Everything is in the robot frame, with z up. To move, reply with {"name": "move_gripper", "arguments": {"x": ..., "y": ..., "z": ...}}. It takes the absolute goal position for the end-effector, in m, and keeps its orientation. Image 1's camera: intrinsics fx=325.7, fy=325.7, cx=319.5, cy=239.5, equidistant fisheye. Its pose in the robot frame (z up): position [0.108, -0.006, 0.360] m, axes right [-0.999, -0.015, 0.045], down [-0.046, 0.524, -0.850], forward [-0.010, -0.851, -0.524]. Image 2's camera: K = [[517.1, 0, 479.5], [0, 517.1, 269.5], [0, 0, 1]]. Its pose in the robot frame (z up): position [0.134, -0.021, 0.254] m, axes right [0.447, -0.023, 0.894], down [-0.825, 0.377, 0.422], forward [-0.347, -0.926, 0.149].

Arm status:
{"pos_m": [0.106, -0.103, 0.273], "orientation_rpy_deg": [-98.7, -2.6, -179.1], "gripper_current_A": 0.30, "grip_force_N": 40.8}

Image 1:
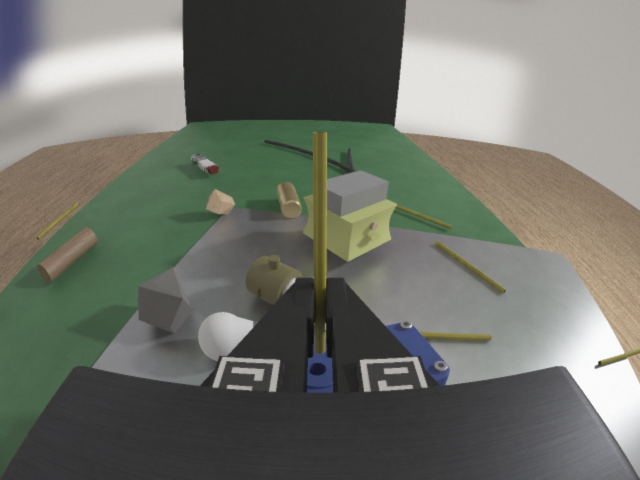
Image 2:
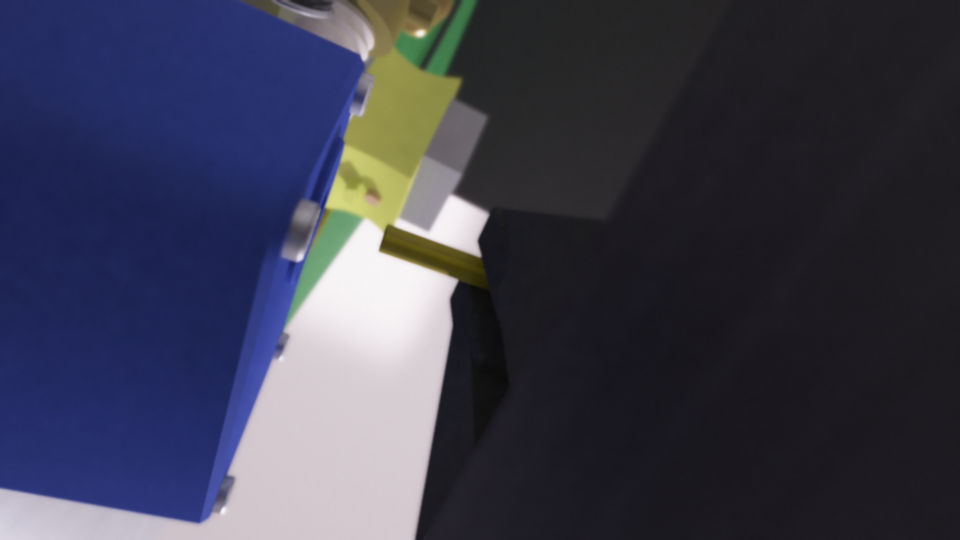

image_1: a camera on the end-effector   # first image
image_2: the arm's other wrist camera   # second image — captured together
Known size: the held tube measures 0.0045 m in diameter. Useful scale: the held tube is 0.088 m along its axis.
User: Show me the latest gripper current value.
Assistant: 0.30 A
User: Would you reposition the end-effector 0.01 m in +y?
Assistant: {"name": "move_gripper", "arguments": {"x": 0.106, "y": -0.093, "z": 0.273}}
